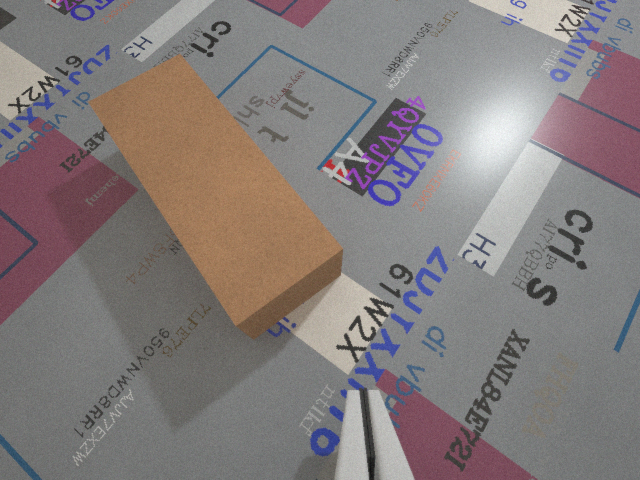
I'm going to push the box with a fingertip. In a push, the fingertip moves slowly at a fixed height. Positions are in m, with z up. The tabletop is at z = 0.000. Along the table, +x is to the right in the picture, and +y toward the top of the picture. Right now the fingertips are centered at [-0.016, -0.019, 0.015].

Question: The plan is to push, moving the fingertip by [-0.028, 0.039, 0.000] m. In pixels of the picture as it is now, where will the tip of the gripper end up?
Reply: [277, 279]

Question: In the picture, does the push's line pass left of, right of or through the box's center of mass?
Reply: Through it

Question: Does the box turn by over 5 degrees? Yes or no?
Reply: No
